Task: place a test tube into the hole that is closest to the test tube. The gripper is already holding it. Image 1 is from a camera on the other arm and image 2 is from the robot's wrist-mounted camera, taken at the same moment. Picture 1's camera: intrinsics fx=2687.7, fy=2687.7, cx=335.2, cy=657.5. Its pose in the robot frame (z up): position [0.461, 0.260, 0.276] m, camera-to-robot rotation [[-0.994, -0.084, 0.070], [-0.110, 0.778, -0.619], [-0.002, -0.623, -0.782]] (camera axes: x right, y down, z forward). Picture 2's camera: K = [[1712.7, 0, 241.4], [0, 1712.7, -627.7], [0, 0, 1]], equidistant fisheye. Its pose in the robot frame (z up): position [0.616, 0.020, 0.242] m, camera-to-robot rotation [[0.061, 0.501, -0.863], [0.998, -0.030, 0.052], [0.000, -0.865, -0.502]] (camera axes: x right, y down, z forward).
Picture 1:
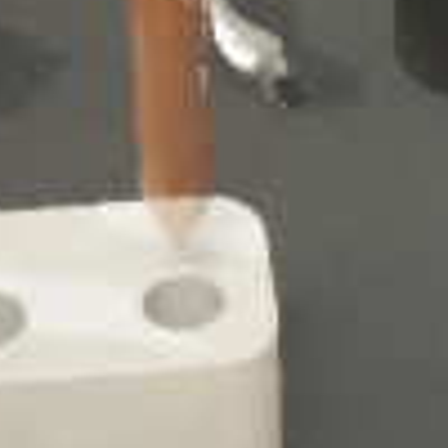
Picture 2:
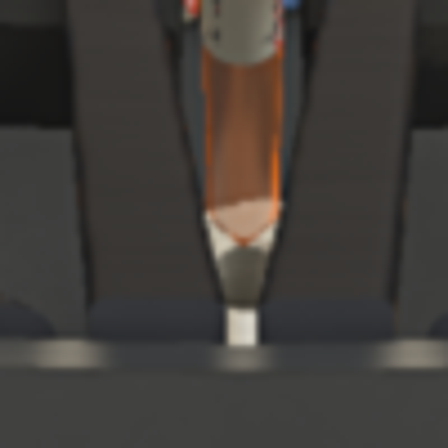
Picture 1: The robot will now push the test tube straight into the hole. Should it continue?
Yes. It's lined up and straight, so push it straight in.
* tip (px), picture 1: [179, 239]
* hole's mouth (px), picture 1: [182, 297]
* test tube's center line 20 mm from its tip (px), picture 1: [171, 106]
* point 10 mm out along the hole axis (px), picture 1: [178, 236]
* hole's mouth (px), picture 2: [246, 275]
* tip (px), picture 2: [242, 238]
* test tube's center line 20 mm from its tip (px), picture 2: [242, 149]
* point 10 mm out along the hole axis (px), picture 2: [246, 235]
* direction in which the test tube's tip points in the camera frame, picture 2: [0.00, 0.86, 0.50]
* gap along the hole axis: 9.1 mm
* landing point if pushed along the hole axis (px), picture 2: [242, 275]
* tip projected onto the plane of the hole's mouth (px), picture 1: [183, 295]
